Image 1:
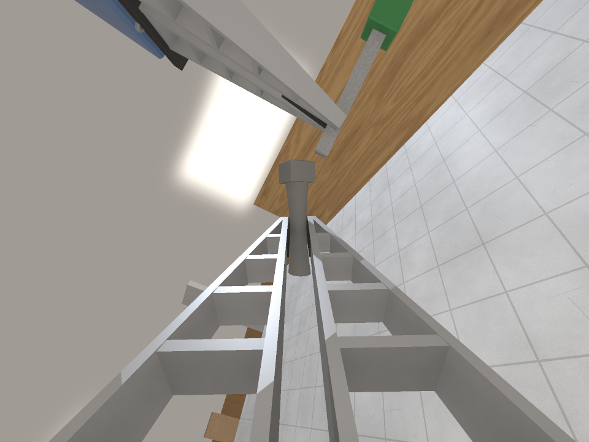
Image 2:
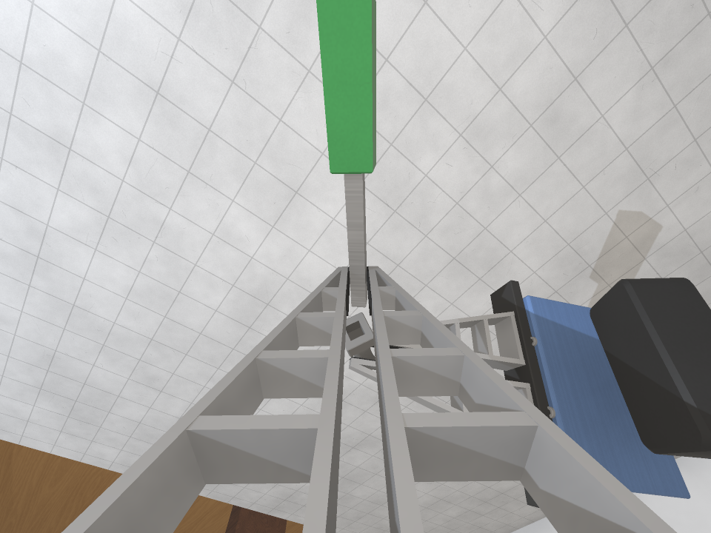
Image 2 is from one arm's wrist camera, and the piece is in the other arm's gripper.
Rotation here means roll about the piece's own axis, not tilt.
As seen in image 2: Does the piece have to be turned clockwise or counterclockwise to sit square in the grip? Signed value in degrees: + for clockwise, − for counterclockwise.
+30
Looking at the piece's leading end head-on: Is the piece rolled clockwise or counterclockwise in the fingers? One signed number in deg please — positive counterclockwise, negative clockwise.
+30
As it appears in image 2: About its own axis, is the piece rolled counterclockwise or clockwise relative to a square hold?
Counterclockwise
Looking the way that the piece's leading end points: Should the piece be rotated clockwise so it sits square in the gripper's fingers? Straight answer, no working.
No
